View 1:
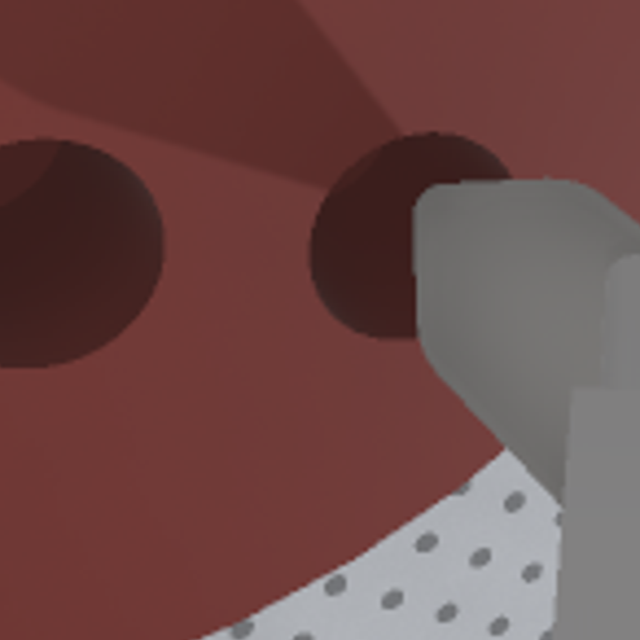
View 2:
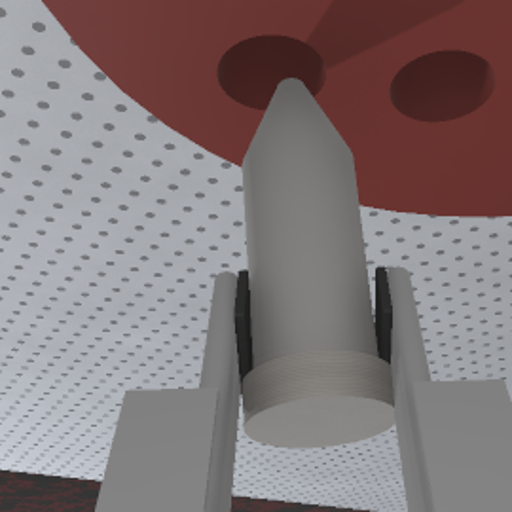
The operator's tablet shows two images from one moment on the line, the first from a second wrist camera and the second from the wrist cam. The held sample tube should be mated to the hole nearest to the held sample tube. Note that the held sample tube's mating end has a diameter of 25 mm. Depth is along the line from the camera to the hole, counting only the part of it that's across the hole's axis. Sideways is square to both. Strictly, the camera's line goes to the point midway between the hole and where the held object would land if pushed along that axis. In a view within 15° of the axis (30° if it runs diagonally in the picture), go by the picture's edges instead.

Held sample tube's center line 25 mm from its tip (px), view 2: (298, 175)
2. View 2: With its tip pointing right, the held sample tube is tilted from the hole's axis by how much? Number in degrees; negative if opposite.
-3
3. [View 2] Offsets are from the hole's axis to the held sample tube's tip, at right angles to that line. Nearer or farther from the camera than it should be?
farther
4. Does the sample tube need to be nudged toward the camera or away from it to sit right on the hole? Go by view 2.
Toward it
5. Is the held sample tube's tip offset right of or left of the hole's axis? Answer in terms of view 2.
Right
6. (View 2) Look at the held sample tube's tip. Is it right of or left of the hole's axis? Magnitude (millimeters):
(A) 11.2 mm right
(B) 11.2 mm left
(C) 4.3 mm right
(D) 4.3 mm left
C
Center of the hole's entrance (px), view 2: (272, 75)
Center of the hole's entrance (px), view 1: (417, 239)
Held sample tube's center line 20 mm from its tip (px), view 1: (519, 283)
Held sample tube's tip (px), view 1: (440, 210)
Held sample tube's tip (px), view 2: (290, 87)
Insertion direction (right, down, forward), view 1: [-0.51, -0.51, 0.69]
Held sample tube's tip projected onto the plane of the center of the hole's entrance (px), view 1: (431, 201)
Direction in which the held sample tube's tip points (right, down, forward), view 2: [-0.09, -0.90, 0.43]
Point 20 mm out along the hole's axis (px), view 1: (494, 321)
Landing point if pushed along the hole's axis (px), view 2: (290, 79)
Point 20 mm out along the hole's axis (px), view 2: (273, 144)
